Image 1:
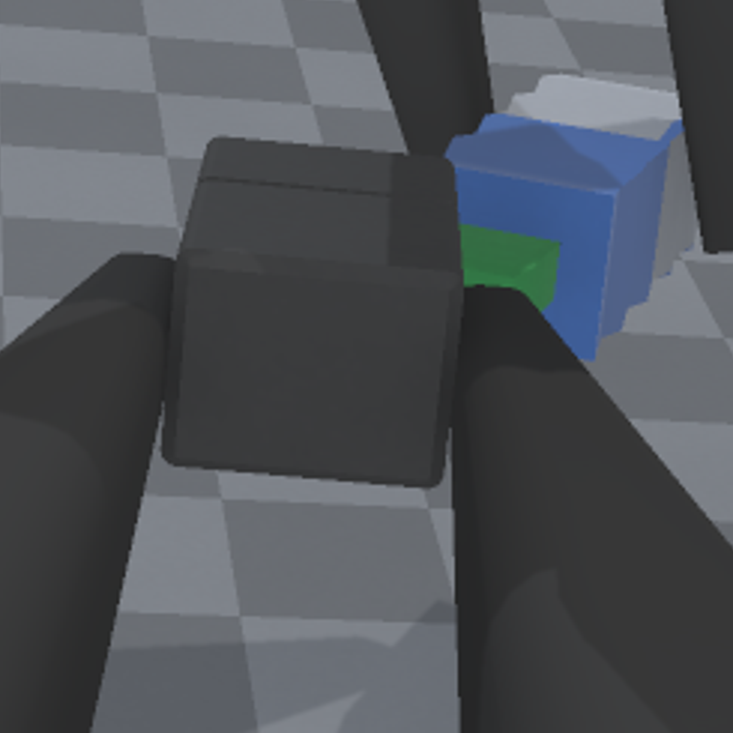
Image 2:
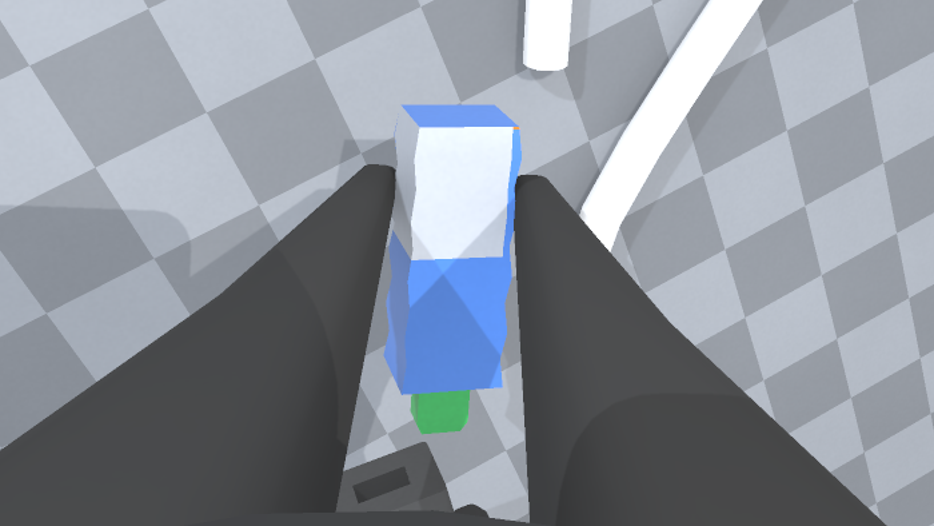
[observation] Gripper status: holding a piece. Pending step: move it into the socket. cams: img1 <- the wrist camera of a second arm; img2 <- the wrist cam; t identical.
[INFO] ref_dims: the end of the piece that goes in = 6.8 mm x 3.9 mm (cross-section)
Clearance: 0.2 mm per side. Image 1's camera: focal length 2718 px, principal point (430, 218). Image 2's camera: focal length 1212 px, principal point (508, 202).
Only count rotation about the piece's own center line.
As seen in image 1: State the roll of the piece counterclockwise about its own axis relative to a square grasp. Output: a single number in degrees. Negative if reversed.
-15.9
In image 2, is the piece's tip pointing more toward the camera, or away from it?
away
